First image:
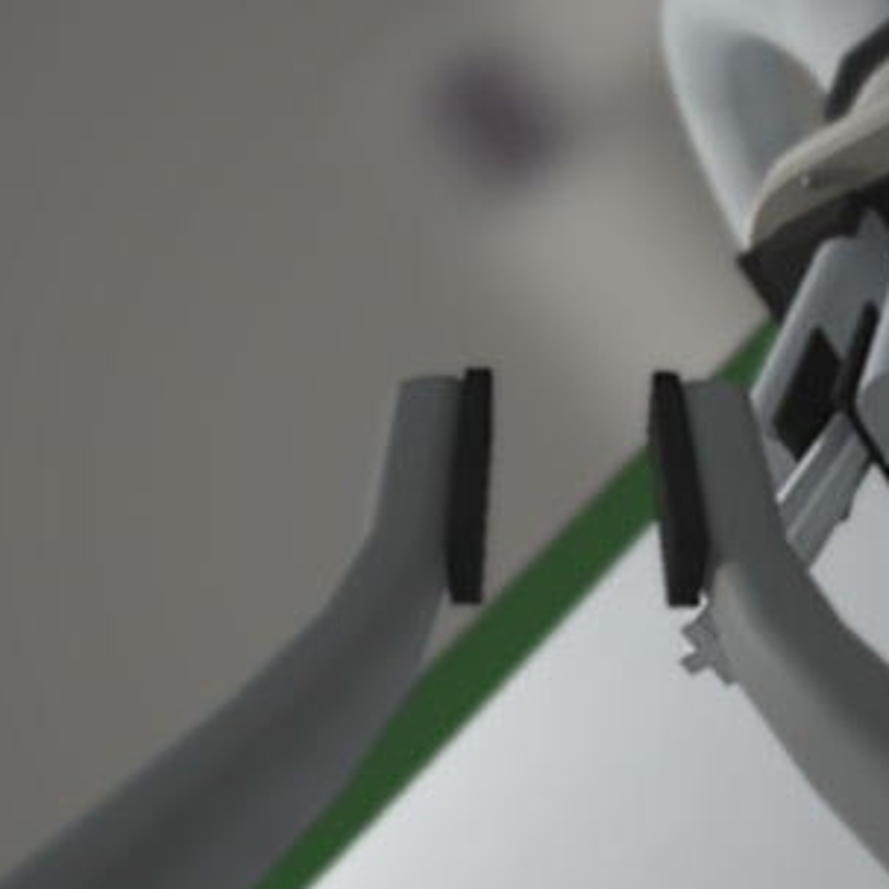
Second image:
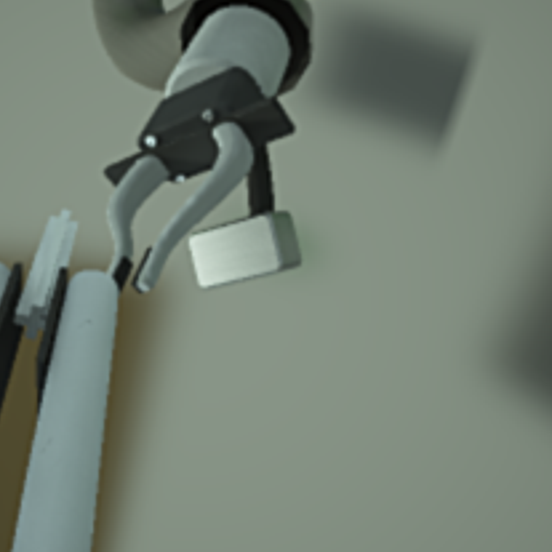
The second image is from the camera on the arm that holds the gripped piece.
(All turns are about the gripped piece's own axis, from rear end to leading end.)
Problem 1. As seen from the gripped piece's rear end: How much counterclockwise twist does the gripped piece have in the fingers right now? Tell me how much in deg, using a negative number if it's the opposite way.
-10

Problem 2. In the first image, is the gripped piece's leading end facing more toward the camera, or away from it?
toward

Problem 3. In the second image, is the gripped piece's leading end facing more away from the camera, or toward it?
away
